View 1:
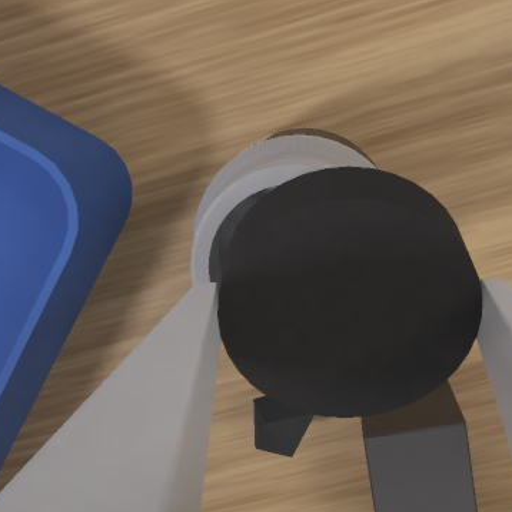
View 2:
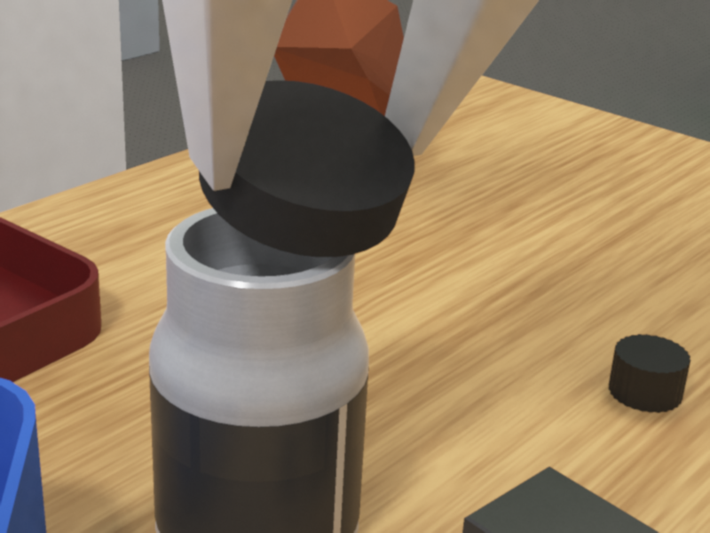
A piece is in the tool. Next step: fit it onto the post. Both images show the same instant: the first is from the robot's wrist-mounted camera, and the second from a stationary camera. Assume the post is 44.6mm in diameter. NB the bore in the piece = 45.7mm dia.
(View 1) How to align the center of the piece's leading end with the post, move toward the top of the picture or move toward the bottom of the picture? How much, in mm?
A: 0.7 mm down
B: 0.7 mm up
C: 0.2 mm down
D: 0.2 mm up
A
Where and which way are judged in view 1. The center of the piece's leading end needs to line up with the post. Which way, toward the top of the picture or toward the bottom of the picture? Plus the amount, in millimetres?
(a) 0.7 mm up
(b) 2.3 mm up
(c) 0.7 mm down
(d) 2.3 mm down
c
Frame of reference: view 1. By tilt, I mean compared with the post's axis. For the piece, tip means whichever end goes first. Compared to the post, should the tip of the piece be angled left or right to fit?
Right.
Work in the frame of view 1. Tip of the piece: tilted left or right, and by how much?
Left by 2.5°
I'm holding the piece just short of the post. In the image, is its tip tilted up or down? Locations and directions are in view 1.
Up
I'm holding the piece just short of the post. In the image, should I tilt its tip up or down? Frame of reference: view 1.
Down
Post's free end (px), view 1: [293, 268]
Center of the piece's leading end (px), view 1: [345, 277]
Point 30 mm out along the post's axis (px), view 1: [285, 307]
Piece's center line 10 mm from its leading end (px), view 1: [348, 305]
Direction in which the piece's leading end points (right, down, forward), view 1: [-0.01, -0.48, 0.88]
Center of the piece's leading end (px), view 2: [299, 188]
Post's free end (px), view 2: [261, 240]
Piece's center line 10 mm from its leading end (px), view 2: [309, 155]
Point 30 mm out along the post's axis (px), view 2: [262, 119]
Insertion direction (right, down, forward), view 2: [-0.04, 0.89, 0.46]
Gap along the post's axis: 10.7 mm
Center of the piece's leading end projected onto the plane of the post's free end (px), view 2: [298, 229]
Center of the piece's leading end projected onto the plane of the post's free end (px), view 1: [343, 265]
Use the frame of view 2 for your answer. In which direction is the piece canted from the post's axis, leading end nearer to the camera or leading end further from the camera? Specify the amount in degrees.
14.2 deg further
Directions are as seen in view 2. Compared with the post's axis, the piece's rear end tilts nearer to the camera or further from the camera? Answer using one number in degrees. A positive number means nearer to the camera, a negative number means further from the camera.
14.2
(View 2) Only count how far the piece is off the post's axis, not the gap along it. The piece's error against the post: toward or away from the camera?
Away
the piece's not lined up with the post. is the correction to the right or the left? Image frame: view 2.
to the left
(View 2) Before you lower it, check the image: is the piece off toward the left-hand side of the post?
No
